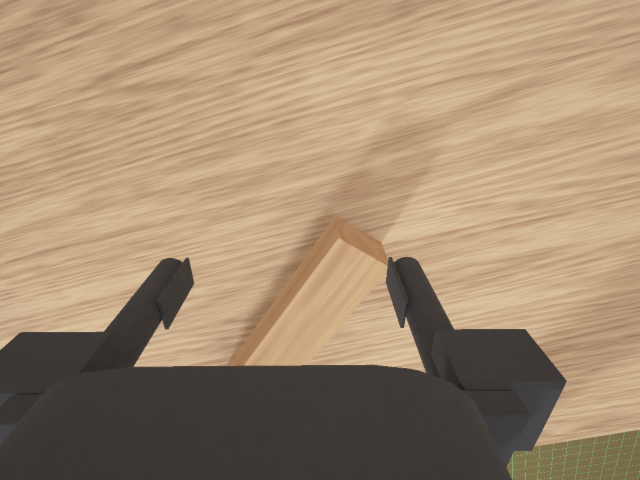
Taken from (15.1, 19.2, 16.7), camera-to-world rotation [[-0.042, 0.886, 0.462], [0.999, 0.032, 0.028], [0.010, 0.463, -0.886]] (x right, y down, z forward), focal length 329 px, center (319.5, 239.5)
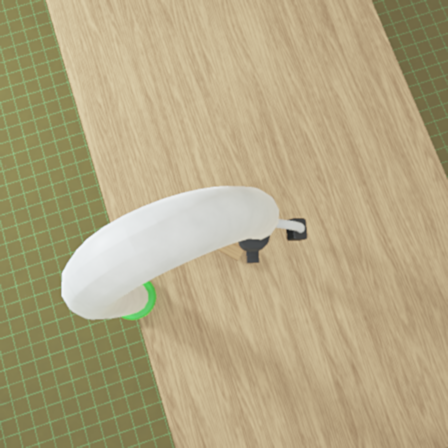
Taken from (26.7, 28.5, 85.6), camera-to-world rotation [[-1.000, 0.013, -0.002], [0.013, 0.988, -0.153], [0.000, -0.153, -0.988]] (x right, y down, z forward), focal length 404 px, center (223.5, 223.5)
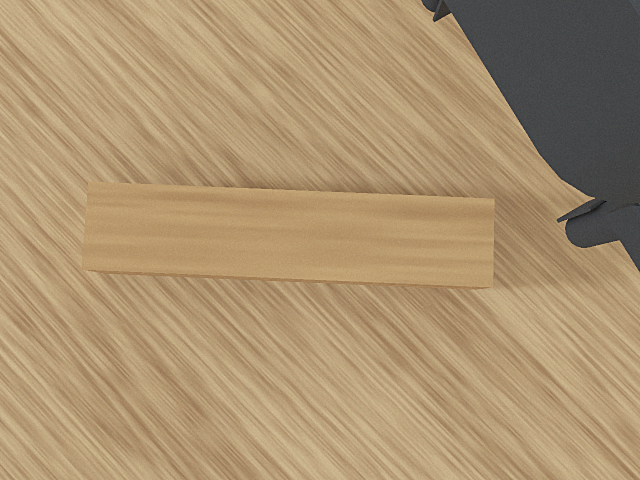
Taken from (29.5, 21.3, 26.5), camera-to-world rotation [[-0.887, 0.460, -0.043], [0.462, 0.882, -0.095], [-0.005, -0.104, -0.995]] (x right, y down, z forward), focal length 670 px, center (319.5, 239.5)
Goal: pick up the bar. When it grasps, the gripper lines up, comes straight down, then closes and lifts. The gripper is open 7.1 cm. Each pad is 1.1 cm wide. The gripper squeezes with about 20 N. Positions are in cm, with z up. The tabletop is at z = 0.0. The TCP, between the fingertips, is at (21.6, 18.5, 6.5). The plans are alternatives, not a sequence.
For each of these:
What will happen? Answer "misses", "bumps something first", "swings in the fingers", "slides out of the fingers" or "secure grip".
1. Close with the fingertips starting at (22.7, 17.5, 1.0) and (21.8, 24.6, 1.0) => slides out of the fingers
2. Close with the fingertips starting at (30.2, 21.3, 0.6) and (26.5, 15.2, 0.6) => secure grip
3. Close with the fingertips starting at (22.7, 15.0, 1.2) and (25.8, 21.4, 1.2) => bumps something first
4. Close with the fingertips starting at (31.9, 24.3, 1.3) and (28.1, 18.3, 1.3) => bumps something first
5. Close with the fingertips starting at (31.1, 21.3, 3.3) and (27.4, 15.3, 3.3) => misses
